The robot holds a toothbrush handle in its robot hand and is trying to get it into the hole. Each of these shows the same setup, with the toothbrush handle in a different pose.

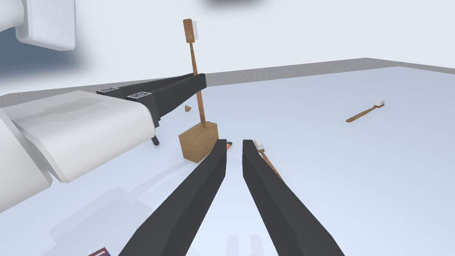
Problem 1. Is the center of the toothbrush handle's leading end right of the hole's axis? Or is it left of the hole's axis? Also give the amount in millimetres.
0 mm

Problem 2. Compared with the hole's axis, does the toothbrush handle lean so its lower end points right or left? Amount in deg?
0°

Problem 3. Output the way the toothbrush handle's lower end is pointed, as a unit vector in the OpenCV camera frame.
[0.07, 0.88, 0.47]

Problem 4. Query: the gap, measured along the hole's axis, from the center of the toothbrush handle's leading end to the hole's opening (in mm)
2 mm

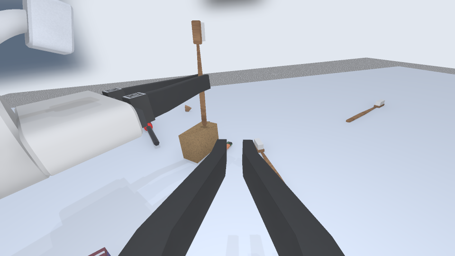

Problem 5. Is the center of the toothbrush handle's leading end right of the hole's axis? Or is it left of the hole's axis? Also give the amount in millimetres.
Right, 1 mm

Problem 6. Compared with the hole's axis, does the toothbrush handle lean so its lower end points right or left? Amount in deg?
Left, 4°

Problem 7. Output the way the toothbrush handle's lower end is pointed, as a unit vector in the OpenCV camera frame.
[0.00, 0.86, 0.51]

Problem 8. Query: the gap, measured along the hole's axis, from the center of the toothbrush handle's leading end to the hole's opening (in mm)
1 mm

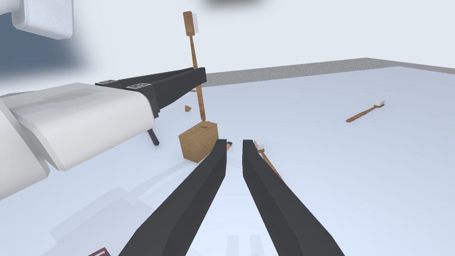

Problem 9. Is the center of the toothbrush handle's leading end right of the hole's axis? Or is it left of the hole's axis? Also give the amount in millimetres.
Right, 1 mm

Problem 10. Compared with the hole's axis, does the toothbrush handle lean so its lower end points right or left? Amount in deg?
0°

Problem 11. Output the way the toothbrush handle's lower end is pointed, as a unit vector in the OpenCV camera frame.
[0.07, 0.88, 0.47]

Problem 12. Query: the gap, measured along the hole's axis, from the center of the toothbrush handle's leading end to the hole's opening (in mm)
10 mm

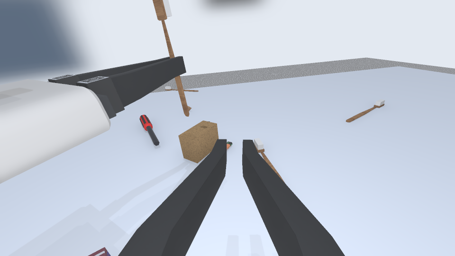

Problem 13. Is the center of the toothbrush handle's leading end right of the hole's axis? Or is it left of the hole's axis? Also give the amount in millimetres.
Left, 22 mm

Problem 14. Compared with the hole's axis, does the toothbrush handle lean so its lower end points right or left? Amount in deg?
Right, 3°

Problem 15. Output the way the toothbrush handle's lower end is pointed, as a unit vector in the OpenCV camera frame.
[0.11, 0.85, 0.51]

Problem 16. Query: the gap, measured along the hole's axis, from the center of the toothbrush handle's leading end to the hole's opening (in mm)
28 mm

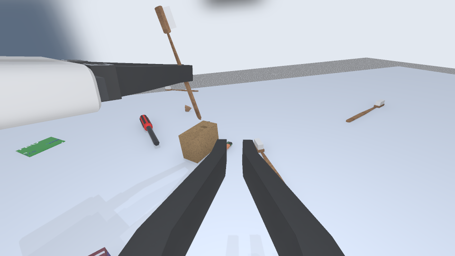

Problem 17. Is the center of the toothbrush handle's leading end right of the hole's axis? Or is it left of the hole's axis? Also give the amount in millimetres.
Left, 4 mm

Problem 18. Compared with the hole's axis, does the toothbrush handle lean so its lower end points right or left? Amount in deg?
Right, 10°

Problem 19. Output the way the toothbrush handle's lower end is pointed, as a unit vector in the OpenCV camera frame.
[0.22, 0.80, 0.56]

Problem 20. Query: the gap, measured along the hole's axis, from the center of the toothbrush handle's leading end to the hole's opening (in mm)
17 mm

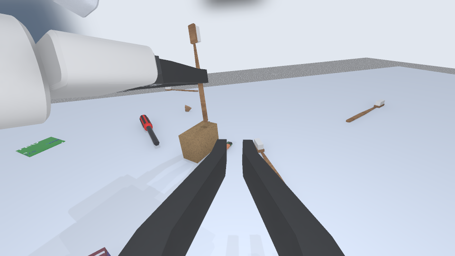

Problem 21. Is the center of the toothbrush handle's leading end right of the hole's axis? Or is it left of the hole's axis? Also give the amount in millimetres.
Right, 4 mm

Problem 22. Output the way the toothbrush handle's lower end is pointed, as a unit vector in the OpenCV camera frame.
[0.12, 0.97, 0.20]

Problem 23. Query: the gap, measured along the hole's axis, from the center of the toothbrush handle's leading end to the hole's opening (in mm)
6 mm

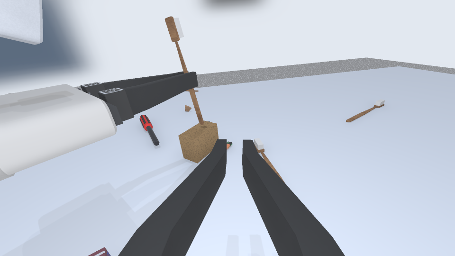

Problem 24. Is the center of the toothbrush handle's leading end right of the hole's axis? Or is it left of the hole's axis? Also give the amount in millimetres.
Left, 2 mm

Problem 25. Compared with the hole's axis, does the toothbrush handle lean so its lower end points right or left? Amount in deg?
Right, 7°

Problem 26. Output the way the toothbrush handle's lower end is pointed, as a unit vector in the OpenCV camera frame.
[0.20, 0.86, 0.48]

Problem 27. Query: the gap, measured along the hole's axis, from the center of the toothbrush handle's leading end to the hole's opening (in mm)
7 mm

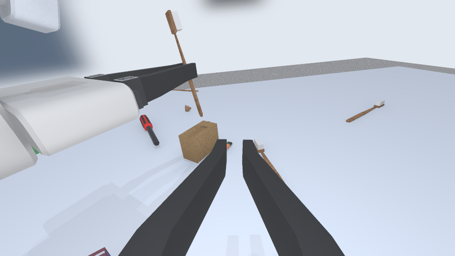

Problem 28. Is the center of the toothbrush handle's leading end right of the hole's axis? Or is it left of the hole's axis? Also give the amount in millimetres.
Left, 1 mm

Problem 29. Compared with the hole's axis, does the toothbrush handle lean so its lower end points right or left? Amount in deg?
Right, 9°

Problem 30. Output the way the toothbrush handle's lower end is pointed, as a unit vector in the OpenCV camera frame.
[0.25, 0.90, 0.35]

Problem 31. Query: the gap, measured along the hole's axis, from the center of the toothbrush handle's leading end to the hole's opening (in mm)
17 mm
